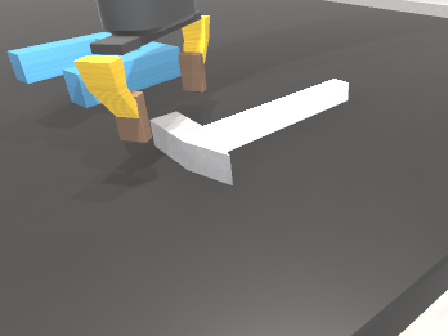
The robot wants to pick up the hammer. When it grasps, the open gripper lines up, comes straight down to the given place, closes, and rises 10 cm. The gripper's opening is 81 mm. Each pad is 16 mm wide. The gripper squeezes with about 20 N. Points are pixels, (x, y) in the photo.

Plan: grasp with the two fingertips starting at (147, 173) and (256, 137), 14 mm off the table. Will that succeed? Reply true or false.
true
